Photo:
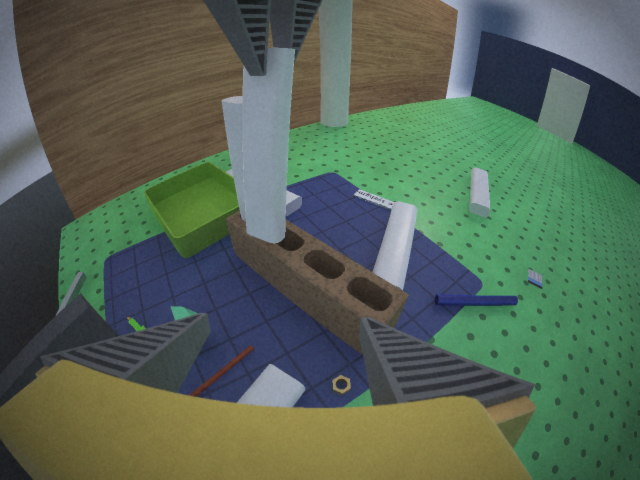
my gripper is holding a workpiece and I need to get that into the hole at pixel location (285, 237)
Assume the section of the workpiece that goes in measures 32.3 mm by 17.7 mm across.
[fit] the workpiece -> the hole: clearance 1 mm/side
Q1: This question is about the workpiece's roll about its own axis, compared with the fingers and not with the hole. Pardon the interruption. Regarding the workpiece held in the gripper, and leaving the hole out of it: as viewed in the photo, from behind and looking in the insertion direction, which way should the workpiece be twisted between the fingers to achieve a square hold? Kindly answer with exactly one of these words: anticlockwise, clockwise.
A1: clockwise
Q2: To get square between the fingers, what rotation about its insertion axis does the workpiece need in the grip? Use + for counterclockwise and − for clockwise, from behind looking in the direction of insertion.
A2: -8°
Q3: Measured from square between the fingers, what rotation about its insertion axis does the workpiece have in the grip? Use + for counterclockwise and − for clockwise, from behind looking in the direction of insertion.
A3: 8°
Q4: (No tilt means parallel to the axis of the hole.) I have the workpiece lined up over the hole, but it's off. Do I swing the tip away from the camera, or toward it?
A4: Away from the camera.
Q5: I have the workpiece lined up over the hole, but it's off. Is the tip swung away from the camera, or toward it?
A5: Toward the camera.
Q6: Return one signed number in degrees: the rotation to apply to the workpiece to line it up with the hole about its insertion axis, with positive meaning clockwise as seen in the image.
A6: 17
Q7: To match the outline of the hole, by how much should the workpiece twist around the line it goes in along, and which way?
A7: Clockwise, 17°.
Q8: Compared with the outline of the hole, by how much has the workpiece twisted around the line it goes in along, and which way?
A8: Anticlockwise, 17°.
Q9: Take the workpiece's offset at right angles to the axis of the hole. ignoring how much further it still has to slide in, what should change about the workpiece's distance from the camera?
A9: make it farther
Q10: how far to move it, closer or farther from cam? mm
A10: farther, 6.4 mm
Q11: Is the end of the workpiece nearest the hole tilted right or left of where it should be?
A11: left
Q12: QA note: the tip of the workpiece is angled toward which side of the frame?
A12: Left
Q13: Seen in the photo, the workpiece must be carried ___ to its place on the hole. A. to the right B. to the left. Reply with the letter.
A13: A
